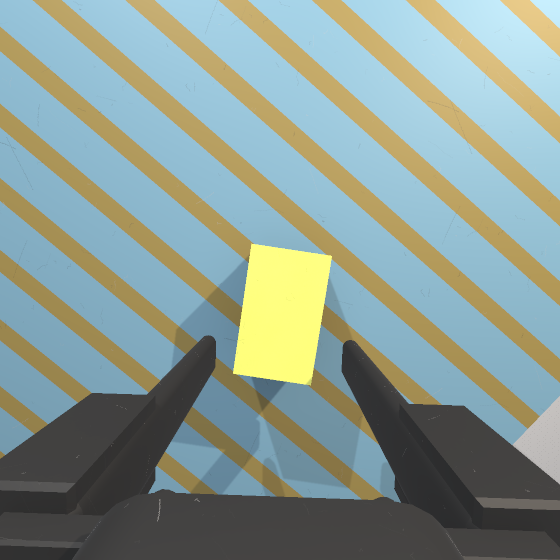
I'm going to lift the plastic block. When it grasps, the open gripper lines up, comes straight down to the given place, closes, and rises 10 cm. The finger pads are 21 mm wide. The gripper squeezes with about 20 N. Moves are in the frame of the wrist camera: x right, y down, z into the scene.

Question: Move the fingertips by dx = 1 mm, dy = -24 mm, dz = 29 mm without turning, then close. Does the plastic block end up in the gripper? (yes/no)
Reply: yes

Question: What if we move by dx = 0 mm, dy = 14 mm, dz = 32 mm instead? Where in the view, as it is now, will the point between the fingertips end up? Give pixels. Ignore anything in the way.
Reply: (279, 365)

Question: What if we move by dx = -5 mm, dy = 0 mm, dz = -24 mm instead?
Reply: (267, 367)

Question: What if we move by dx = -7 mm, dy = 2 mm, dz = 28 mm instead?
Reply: (268, 348)

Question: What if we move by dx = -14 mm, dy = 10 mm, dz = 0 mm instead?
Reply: (252, 374)
